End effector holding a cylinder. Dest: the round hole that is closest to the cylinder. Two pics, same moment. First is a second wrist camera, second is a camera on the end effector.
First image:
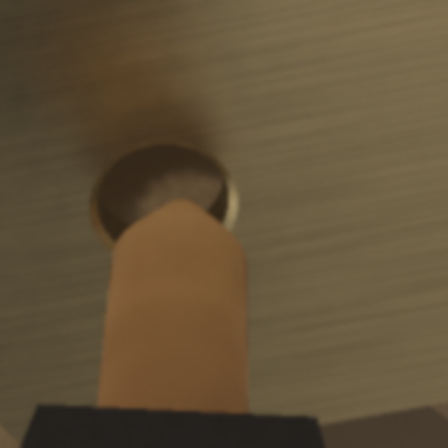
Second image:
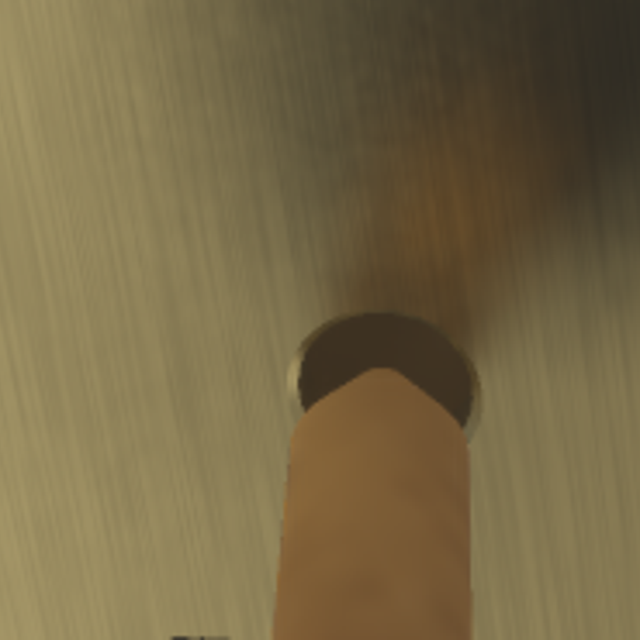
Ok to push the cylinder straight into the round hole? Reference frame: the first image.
No. Swing the cylinder's tail end 7° right and 4° closer to the camera, pivoting on its tip. Move the cylinder 1.3 mm left. Then push it straight in.
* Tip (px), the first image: [181, 214]
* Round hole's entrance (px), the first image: [163, 206]
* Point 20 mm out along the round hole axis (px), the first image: [186, 374]
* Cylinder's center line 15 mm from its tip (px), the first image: [175, 352]
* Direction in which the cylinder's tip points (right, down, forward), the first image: [0.08, -0.42, 0.90]
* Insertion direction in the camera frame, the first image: [-0.03, -0.35, 0.94]
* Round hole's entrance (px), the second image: [384, 395]
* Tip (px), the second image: [382, 388]
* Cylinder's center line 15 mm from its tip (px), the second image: [374, 570]
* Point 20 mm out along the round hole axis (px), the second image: [344, 605]
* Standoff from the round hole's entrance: 1.3 mm
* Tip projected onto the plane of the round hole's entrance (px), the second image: [384, 376]
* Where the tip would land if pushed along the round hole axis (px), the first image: [180, 205]
